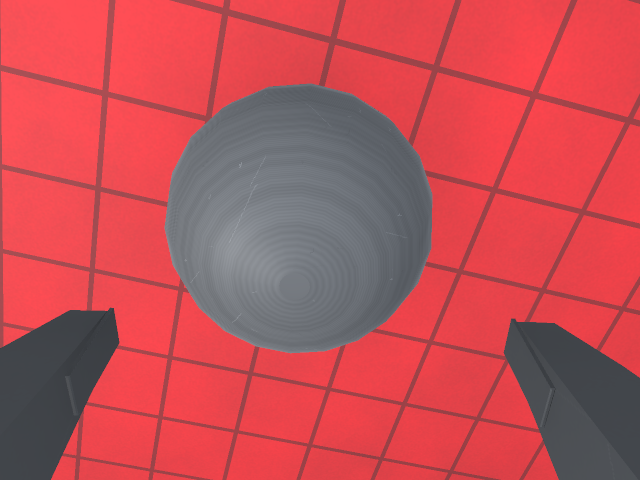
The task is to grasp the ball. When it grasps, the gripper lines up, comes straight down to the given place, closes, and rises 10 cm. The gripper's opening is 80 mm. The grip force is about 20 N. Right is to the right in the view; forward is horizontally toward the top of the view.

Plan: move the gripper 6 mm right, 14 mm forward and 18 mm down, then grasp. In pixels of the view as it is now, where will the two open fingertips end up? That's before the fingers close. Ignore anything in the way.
(160, 226) and (516, 236)

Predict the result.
It's held firmly, and lifts cleanly.
